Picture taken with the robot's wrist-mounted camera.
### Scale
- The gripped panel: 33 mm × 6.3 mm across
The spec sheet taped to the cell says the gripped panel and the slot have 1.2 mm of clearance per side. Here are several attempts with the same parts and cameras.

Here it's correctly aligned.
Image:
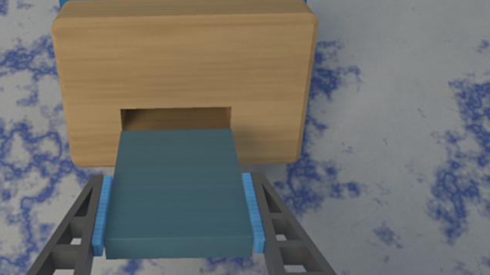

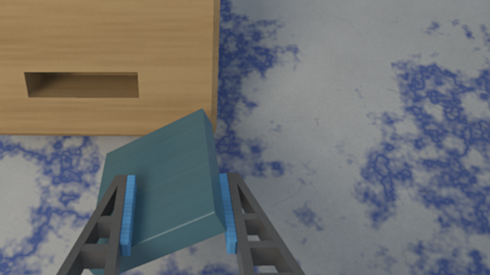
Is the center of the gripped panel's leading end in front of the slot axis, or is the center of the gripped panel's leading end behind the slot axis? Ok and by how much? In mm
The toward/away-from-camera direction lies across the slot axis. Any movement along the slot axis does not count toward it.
3.3 mm behind

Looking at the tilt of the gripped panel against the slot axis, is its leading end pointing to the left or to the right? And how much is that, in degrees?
3.9° left
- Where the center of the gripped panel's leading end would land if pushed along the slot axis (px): [161, 122]
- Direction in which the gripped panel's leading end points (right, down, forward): [-0.01, -0.55, 0.84]

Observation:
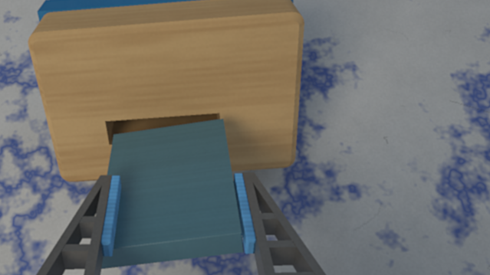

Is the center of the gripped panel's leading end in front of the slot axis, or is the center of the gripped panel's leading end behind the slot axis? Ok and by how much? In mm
1.3 mm in front

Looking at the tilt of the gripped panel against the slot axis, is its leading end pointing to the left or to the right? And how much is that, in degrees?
0.0°
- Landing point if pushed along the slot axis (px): [169, 125]
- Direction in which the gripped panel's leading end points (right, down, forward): [0.00, -0.59, 0.81]

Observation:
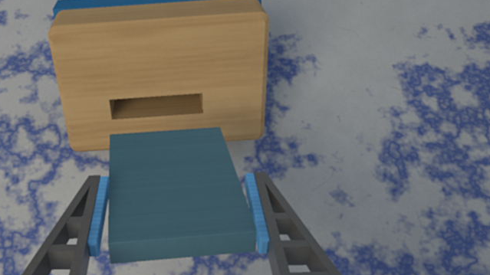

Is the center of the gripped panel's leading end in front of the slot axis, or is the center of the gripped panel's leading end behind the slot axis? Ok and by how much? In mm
10.0 mm in front

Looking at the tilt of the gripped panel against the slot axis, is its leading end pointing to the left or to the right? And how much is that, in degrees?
3.4° left
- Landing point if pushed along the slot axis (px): [162, 82]
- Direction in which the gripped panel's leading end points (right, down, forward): [-0.10, -0.54, 0.83]

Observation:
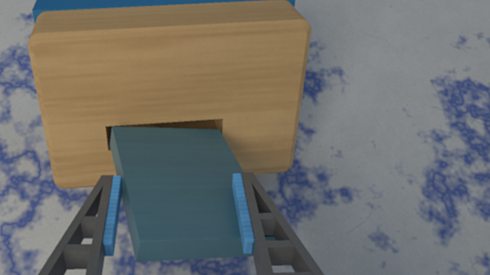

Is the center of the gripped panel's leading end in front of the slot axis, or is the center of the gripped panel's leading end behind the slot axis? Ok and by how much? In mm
0.7 mm in front

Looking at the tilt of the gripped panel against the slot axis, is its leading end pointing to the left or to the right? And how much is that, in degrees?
7.1° left
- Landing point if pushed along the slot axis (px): [165, 132]
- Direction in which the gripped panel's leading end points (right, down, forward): [-0.22, -0.57, 0.79]

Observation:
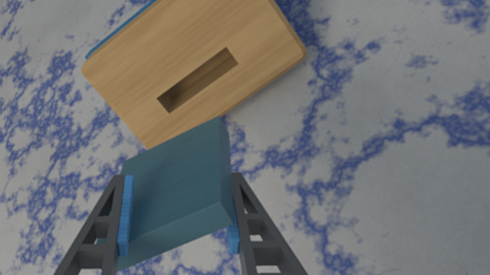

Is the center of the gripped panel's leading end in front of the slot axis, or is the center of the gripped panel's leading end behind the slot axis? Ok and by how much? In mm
2.9 mm behind

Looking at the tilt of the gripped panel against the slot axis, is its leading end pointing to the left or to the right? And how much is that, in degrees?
1.7° right
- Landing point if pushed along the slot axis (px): [181, 87]
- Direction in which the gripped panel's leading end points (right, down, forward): [0.07, -0.46, 0.89]
